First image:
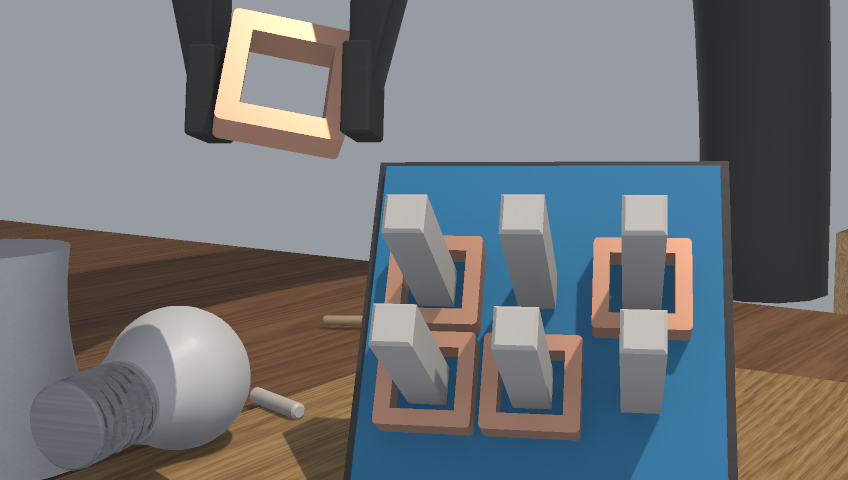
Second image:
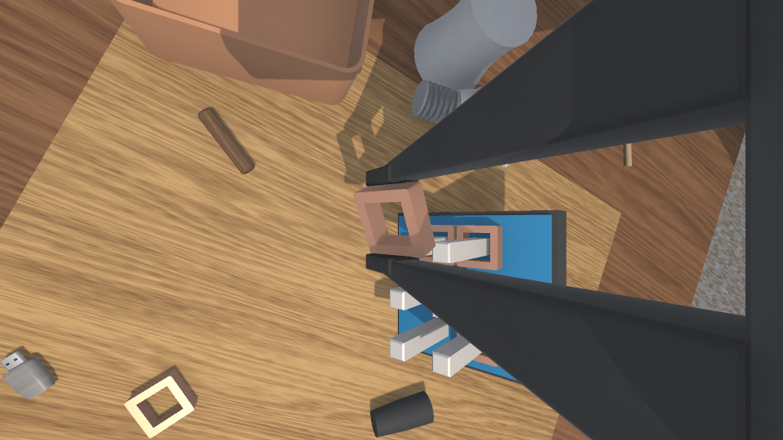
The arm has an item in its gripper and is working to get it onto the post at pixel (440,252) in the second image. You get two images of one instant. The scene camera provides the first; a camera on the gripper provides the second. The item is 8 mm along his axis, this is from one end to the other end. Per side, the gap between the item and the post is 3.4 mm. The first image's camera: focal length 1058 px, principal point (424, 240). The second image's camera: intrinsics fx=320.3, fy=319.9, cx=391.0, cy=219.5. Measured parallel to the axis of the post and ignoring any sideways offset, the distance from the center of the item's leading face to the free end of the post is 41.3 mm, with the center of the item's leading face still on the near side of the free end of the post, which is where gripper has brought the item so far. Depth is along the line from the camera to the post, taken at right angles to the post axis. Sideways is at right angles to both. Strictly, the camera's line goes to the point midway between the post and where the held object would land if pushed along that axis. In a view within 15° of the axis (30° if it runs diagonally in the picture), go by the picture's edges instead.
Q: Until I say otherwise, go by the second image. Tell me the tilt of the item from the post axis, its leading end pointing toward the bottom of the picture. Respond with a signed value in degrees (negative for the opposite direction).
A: -23

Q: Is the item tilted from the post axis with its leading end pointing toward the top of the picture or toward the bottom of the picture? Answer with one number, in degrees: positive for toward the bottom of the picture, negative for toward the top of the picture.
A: -23

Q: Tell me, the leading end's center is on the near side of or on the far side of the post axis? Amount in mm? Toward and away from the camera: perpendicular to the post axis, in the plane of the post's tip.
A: 8.5 mm to the near side

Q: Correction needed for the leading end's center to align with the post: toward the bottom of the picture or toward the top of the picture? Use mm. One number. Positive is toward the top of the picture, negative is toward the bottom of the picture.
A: -16.9
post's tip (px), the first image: (403, 212)
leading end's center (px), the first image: (284, 94)
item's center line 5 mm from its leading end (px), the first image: (286, 82)
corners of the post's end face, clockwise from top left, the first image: (387, 195), (422, 196), (419, 228), (384, 228)
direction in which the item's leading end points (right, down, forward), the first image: [-0.23, 0.37, 0.90]
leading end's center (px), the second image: (400, 215)
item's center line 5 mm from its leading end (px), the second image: (393, 220)
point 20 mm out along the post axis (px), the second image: (417, 256)
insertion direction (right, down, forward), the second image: [0.63, 0.00, 0.78]
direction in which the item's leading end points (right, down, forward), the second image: [0.57, -0.39, 0.72]
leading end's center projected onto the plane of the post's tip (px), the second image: (452, 216)
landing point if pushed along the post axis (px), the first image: (334, 185)
